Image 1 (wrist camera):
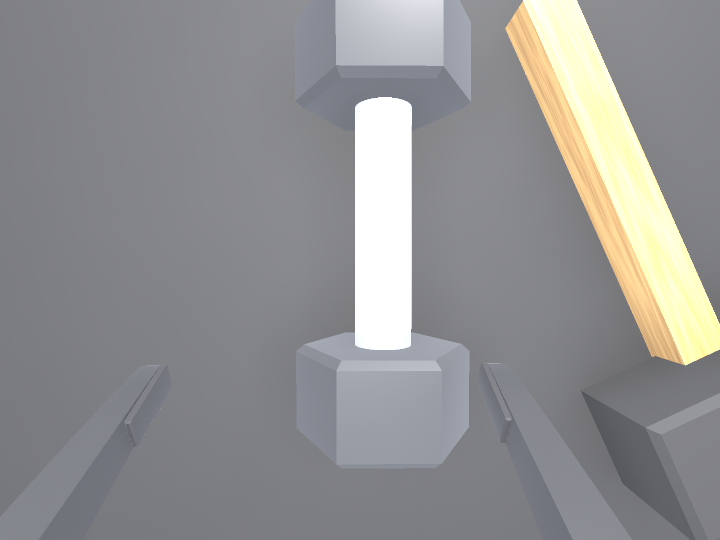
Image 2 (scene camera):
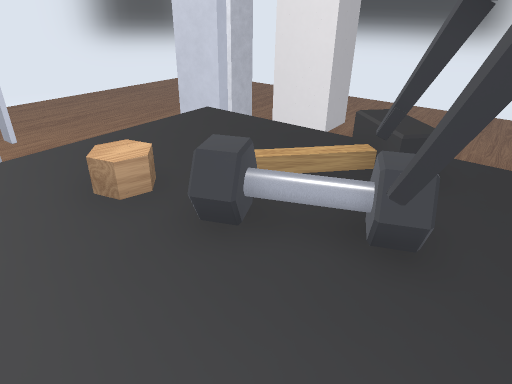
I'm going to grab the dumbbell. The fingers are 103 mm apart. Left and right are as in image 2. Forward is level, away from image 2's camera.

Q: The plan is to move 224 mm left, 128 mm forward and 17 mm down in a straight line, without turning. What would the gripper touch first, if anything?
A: Nothing
